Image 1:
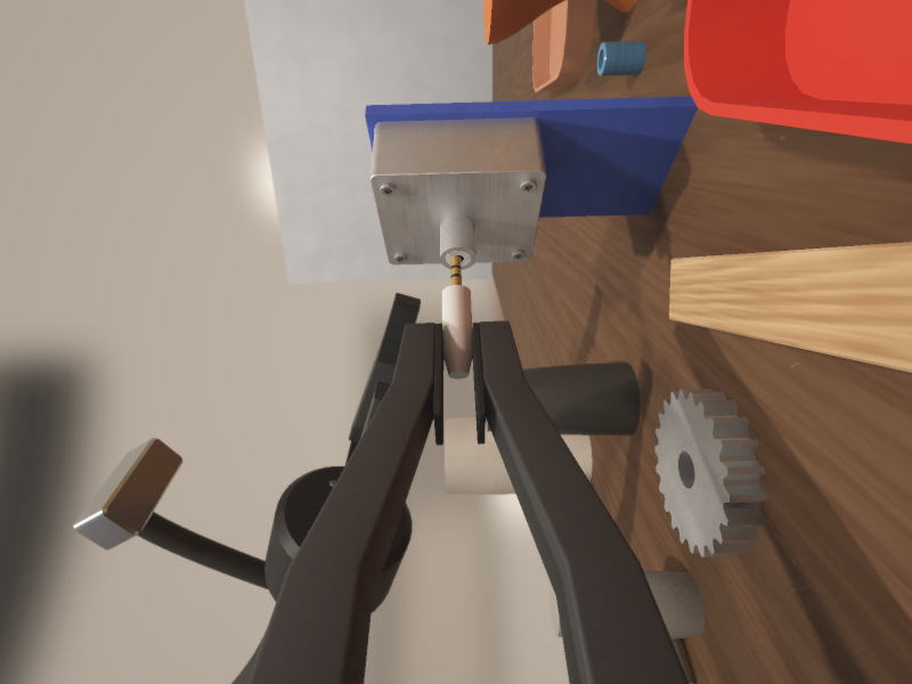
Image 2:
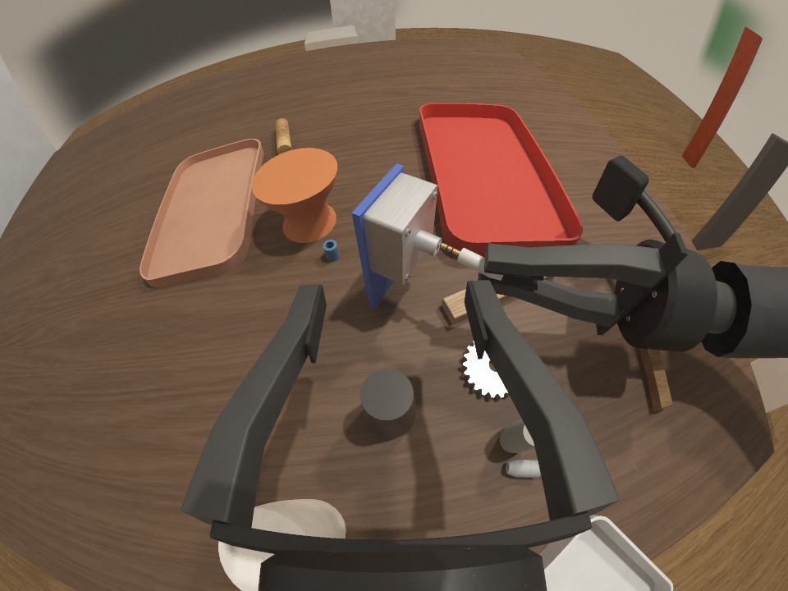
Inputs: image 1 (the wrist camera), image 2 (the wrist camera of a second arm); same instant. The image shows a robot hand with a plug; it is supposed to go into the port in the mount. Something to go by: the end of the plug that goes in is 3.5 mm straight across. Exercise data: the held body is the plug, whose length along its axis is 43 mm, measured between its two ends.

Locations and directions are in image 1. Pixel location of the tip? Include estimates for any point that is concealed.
(455, 257)

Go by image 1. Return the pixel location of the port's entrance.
(458, 258)

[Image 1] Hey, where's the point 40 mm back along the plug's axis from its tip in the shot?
(458, 364)

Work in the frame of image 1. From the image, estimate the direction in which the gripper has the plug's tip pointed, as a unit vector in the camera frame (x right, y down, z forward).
[-0.02, -0.90, 0.44]

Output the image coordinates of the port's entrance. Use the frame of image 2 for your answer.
(437, 247)

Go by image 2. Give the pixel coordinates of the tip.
(440, 245)

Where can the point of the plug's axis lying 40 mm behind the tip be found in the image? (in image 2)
(498, 273)

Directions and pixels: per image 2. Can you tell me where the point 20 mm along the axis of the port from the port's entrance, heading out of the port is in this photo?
(466, 260)

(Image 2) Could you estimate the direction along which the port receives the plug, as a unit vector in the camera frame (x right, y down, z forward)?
[-0.87, -0.42, 0.27]

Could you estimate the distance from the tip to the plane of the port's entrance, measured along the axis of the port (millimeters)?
1 mm

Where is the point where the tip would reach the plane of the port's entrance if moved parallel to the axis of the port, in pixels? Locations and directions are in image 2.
(439, 244)

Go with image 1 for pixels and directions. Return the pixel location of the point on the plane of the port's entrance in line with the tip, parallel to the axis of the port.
(455, 255)

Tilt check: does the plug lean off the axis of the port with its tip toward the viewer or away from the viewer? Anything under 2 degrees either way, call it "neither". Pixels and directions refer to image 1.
Toward

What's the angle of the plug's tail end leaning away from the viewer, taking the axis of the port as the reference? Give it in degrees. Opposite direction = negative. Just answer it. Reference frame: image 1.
+3

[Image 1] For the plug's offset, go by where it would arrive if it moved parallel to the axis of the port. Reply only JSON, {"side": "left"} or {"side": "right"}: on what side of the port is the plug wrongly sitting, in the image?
{"side": "left"}

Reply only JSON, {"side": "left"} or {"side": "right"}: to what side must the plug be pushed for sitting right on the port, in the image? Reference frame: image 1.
{"side": "right"}

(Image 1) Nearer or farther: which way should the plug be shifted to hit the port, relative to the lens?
Farther

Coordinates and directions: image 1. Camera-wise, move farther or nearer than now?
Farther

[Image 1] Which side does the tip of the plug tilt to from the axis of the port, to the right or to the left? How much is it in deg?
0 degrees

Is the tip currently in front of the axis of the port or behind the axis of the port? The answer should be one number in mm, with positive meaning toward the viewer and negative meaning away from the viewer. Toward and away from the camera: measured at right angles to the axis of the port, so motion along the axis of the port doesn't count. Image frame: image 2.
-1

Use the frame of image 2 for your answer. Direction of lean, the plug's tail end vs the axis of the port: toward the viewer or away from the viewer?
Toward
